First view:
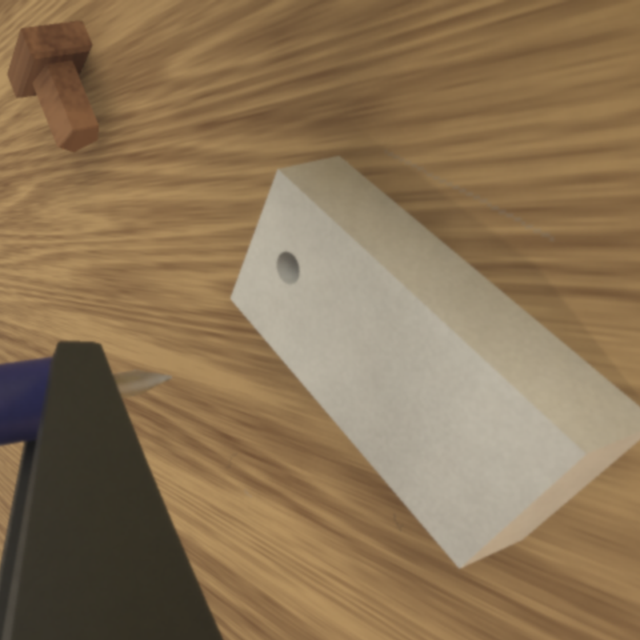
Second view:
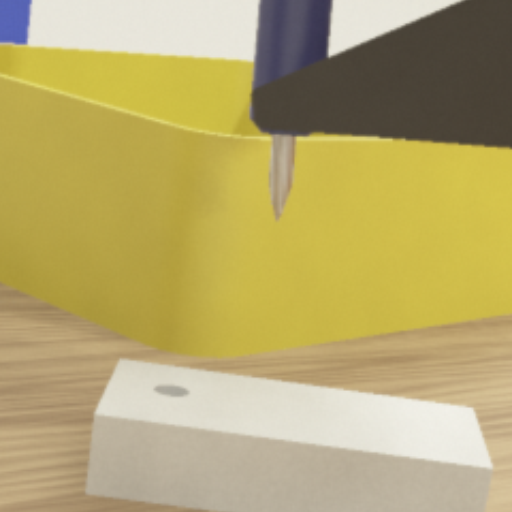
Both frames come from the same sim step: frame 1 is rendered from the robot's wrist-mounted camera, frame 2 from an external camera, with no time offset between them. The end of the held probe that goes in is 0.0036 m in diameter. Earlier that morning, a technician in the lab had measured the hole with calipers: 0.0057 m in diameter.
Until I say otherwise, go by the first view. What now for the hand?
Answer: Tilt the held probe's back end 7 deg down in the image and 4 deg away from the camera, pivoting on its tip. Shift the held probe 11.4 mm up in the image and 5.9 mm away from the camera. Then slide it straight in.
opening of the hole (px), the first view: (287, 268)
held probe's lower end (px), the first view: (170, 377)
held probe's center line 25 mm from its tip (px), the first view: (13, 402)
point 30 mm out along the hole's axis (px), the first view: (131, 310)
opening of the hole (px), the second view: (171, 390)
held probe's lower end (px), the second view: (277, 220)
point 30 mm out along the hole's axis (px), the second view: (195, 204)
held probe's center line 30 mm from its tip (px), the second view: (294, 18)
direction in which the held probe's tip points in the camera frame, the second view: [-0.09, 0.99, 0.14]
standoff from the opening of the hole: 29.8 mm
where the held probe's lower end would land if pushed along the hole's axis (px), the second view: (250, 406)
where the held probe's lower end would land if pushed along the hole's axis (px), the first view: (330, 328)
